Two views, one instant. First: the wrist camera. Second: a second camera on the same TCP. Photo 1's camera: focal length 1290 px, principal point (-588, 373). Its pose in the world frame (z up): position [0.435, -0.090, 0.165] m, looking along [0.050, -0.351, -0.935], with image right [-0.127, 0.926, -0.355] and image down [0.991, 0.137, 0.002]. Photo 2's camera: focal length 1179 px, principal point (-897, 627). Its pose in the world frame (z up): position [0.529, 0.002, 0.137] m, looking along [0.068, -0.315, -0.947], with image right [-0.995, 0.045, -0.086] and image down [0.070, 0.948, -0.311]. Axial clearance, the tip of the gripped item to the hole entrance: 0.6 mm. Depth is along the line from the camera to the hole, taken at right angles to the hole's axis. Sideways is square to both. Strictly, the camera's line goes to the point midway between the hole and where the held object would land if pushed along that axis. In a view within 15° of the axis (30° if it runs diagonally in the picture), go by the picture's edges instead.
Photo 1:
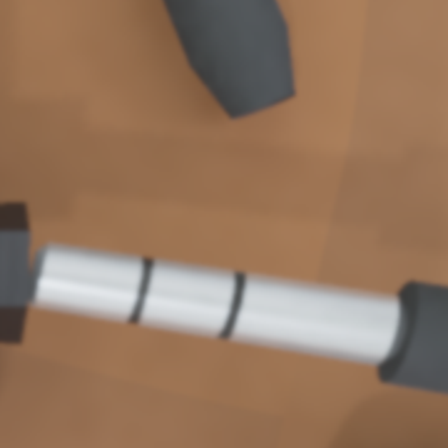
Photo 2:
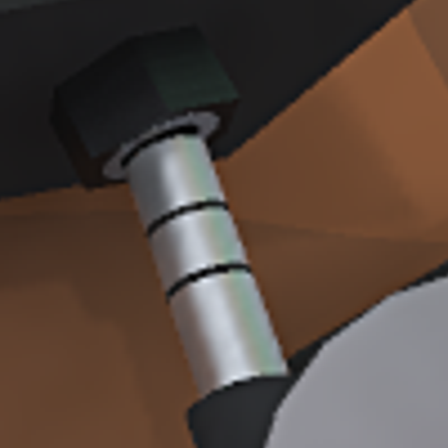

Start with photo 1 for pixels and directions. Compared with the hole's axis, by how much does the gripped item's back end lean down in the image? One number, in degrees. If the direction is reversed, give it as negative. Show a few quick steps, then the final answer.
Leading end at (30, 273)
30 mm back along its center line: (397, 332)
If it were straight, that would be at (401, 272)
The difference has a component of 59.7 px down in the image
At about 11.27 px/mm, that's 59.7 / 11.27 = 5.3 mm
Its back end leans asin(5.3 / 30) = 10° that way, so its leading end points up in the image
So: 10
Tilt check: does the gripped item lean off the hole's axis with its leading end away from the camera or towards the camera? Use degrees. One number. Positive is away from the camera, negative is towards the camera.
3
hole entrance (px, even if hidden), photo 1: (24, 273)
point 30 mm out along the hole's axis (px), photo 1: (394, 272)
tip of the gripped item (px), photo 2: (161, 150)
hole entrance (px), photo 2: (159, 146)
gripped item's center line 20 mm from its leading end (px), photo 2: (218, 312)
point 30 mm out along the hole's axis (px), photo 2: (296, 395)
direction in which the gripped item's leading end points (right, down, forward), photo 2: [0.03, -0.94, 0.34]
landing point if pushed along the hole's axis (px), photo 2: (159, 146)
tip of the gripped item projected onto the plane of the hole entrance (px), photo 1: (24, 273)
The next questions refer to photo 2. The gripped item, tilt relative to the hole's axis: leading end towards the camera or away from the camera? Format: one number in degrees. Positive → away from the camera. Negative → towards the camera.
9
